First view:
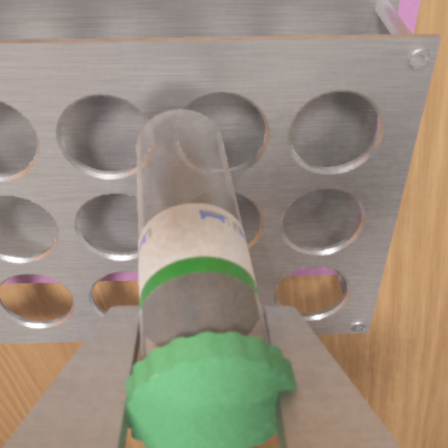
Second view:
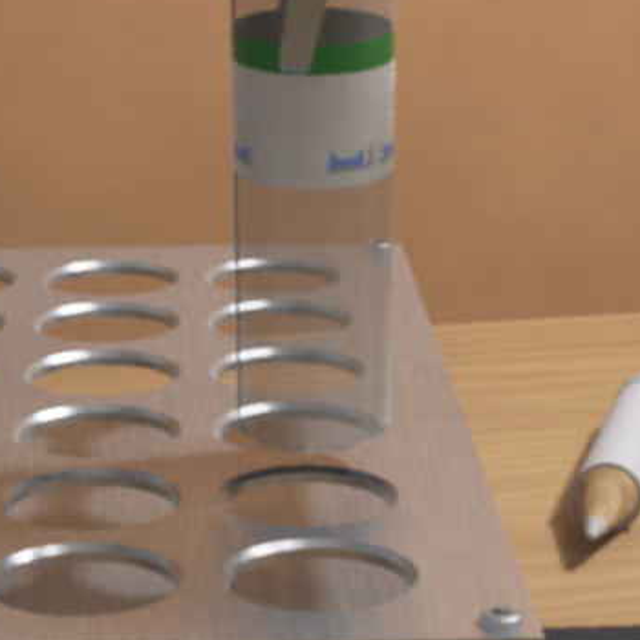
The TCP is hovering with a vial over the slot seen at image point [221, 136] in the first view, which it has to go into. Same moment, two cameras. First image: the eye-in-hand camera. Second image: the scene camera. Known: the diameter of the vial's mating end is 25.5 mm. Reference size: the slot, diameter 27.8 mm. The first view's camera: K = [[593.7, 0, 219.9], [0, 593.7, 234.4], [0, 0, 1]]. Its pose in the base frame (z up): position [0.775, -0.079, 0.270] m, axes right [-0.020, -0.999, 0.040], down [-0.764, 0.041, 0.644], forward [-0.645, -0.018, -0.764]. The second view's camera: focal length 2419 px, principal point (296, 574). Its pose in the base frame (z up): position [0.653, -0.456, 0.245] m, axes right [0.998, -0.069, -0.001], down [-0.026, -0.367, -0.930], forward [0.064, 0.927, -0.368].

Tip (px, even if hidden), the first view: (179, 146)
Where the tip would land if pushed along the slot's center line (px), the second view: (312, 469)
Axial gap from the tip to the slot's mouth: 7.8 mm
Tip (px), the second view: (313, 425)
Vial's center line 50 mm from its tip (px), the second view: (313, 133)
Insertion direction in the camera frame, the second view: [0.00, 0.93, 0.37]
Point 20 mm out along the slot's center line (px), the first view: (224, 173)
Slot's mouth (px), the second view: (307, 494)
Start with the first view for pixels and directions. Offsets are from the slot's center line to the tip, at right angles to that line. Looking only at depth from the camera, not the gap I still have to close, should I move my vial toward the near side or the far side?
Toward the far side.
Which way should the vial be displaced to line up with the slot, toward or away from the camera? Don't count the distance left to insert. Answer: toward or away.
away
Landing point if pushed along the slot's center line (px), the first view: (180, 132)
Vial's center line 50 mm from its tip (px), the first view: (194, 260)
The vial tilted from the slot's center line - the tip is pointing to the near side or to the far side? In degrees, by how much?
0 degrees
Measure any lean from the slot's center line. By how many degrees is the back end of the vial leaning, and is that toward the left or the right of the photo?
4°, toward the right.
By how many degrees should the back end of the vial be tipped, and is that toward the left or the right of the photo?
4°, toward the left.
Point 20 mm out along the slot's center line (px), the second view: (307, 377)
